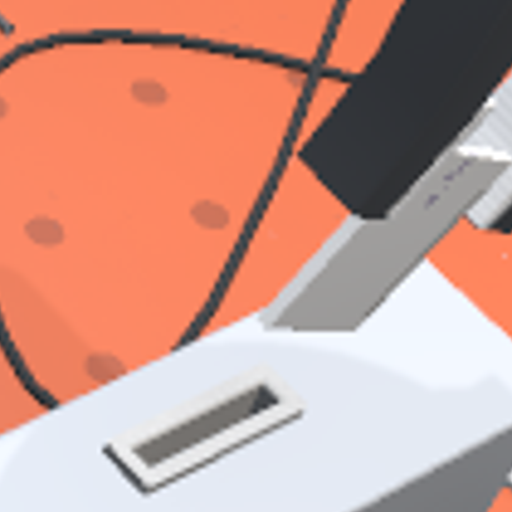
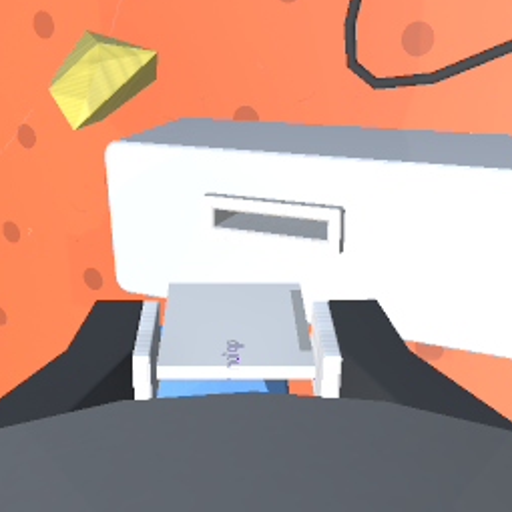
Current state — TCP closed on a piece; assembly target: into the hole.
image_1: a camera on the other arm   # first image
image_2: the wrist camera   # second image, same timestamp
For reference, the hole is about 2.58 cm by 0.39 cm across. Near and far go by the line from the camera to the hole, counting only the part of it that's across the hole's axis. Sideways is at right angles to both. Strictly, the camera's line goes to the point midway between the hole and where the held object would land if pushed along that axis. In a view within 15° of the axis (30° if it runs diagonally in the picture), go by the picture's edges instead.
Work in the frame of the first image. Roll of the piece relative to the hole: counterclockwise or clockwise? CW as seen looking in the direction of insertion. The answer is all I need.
Clockwise

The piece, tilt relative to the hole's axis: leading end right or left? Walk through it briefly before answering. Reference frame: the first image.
Leading end at [306, 326]
30 mm back along its center line: [457, 161]
If it were straight, that would be at [383, 170]
The difference has a component of 65.7 px right
At about 8.03 px/mm, that's 65.7 / 8.03 = 8.2 mm
Its rear end leans asin(8.2 / 30) = 16° that way, so its leading end points left
So: Left

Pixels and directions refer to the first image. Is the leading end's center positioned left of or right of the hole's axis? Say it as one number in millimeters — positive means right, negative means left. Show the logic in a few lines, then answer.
Leading end at [306, 326], hole at [208, 423]
Gap along the axis ≈ 23.7 mm
Pushed straight in, it lands at [253, 434]
Its miss has a component of 45.5 px right
Scale that way ≈ 7.07 px/mm
Offset = 45.5 / 7.07 = 6.4 mm
So: 6.4

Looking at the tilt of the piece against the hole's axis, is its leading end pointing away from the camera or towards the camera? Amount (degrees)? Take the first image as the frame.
Towards, 24°
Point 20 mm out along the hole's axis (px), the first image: [250, 332]
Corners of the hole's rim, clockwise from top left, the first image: [133, 447], [263, 381], [281, 399], [150, 466]
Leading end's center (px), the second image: [234, 287]
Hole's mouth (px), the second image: [267, 224]
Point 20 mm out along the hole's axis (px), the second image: [221, 253]
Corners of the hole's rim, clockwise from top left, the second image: [212, 209], [326, 222], [326, 241], [213, 227]
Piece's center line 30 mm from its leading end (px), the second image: [235, 367]
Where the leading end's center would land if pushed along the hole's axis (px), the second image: [287, 249]

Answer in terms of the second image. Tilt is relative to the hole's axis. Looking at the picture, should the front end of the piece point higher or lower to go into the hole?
lower

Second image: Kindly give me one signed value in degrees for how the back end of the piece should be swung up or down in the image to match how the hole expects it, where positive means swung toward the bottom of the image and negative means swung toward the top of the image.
-19°
